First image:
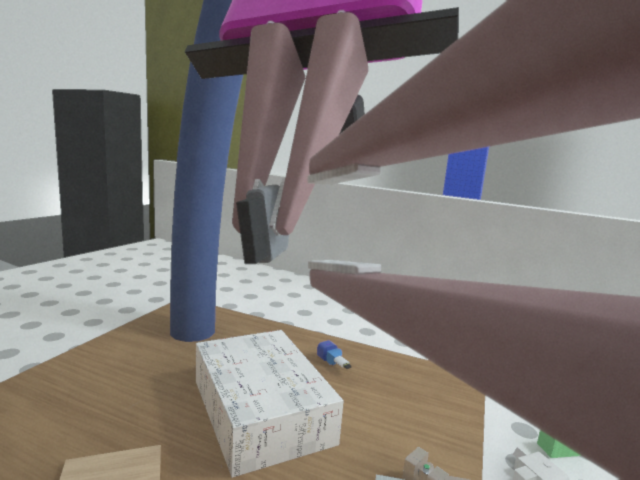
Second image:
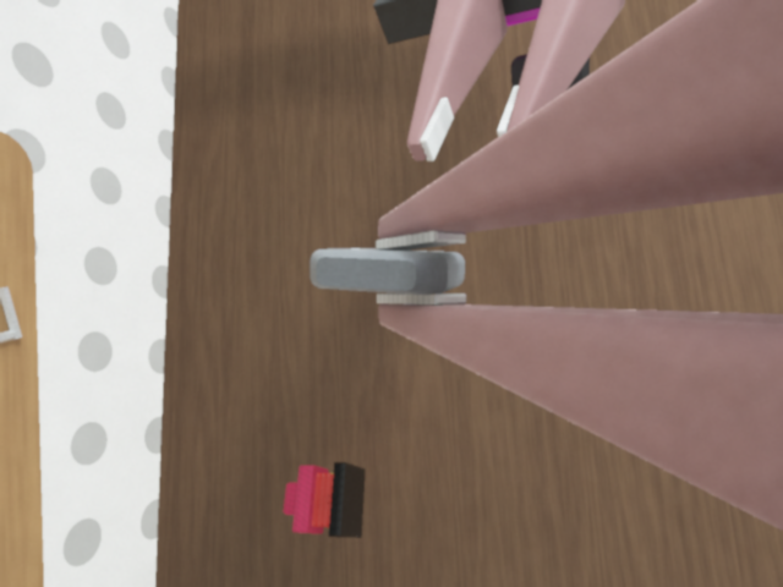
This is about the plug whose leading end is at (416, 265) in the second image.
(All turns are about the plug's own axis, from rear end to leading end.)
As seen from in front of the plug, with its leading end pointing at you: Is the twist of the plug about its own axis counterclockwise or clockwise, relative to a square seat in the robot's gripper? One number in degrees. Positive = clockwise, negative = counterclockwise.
-4
